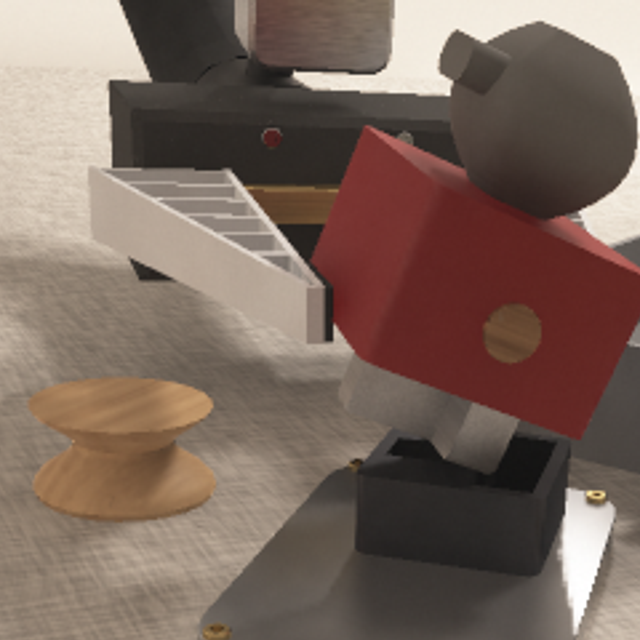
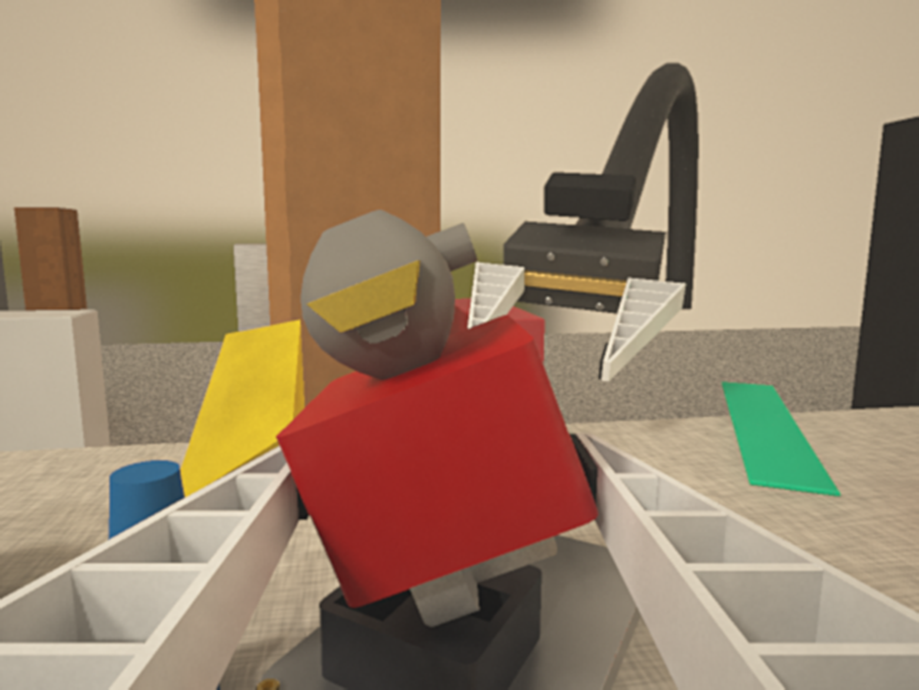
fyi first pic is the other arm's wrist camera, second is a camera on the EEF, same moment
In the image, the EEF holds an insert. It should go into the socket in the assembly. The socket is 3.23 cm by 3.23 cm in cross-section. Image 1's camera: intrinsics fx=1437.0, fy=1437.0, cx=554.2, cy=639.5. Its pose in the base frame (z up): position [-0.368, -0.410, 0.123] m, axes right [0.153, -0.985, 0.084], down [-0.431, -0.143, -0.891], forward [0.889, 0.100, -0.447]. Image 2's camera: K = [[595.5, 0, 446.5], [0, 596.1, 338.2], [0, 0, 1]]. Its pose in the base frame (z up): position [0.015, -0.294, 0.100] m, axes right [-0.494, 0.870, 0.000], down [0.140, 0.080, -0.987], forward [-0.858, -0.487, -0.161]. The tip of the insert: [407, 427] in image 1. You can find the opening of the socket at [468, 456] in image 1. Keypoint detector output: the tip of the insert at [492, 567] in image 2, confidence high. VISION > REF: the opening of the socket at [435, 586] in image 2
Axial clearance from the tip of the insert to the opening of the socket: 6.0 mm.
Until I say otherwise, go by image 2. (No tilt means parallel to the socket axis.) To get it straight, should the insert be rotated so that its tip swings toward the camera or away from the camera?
Away from the camera
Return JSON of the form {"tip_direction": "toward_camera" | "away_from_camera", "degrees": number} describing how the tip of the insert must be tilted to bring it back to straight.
{"tip_direction": "away_from_camera", "degrees": 2}
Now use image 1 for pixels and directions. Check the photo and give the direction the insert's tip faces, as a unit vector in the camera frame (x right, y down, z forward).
[-0.43, 0.85, 0.32]
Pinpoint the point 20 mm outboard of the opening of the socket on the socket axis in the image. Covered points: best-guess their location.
[474, 361]
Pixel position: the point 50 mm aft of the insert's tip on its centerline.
[510, 193]
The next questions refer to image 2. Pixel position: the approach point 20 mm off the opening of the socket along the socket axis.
[435, 503]
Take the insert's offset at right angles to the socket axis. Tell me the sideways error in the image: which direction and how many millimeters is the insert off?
Right, 13 mm
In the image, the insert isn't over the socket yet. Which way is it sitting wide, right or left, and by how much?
Right, 13 mm
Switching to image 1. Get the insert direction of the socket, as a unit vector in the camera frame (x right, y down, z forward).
[-0.08, 0.89, 0.45]
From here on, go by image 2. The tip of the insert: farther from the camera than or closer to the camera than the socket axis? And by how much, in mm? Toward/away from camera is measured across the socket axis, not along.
closer, 2 mm
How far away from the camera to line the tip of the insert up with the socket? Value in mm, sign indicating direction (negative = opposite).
2
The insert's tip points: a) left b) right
b
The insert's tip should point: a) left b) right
a
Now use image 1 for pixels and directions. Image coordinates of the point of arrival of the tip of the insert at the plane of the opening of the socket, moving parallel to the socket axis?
[406, 455]
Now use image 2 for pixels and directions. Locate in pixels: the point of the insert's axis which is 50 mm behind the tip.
[409, 358]
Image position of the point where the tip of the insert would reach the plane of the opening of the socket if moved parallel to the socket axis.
[492, 592]
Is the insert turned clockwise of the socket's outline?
No.
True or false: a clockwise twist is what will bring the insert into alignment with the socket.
True
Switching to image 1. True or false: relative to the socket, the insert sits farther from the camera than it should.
False
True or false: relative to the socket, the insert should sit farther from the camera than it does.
True
